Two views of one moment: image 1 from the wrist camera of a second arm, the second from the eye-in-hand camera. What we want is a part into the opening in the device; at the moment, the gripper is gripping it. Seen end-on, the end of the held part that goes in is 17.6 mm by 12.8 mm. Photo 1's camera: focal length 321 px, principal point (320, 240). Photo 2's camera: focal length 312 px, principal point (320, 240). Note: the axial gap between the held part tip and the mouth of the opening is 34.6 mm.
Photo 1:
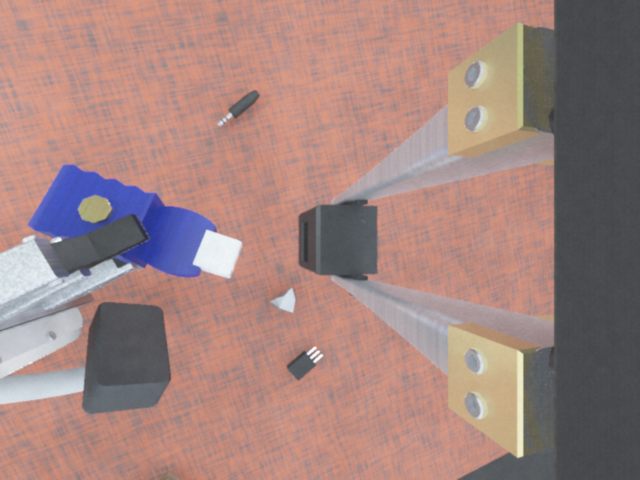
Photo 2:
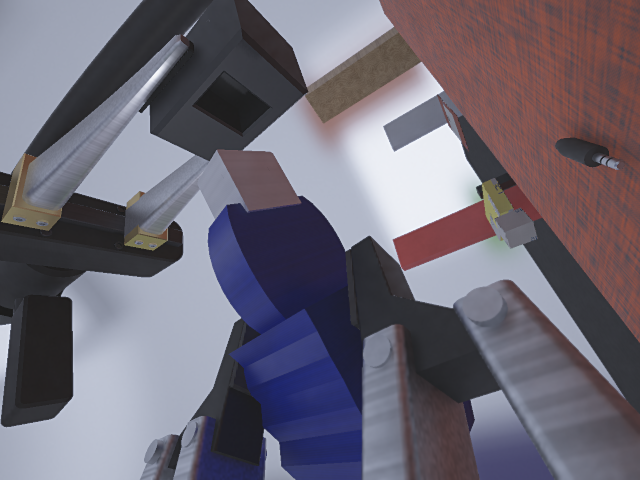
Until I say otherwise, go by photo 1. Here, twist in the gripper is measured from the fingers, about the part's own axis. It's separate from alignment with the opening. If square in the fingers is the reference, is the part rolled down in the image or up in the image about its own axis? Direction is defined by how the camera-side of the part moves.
up
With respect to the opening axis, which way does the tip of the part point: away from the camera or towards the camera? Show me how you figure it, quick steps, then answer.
If it were straight, the part would be seen about 91° from end-on
It's seen about 94° from end-on
Its back end leans 94 - 91 = 3° away from the camera, so its tip points towards the camera
Answer: towards
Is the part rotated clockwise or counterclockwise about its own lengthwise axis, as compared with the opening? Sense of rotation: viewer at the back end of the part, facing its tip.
counterclockwise
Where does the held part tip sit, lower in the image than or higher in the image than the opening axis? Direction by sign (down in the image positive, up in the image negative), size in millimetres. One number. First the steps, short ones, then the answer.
Tip at (235, 260), opening at (304, 241)
Gap along the axis ≈ 34.6 mm
Pushed straight in, it lands at (303, 259)
Its miss has a component of 17.6 px down in the image
Scale that way ≈ 1.91 px/mm
Offset = 17.6 / 1.91 = 9.2 mm
Answer: +9.2
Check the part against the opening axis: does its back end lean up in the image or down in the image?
up
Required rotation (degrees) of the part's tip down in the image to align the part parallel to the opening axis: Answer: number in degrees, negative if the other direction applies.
-19
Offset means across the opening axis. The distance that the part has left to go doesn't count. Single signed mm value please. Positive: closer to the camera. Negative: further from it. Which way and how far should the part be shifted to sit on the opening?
4.8
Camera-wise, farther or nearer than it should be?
Farther
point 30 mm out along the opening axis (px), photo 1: (245, 242)
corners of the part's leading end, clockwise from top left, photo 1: (241, 242), (241, 247), (230, 277), (229, 274)
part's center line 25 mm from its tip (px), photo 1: (186, 244)
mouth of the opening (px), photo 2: (234, 107)
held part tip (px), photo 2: (234, 165)
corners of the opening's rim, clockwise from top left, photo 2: (224, 73), (270, 109), (242, 134), (195, 105)
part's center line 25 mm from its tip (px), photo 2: (277, 245)
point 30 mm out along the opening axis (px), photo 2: (247, 174)
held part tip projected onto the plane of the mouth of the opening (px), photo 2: (220, 82)
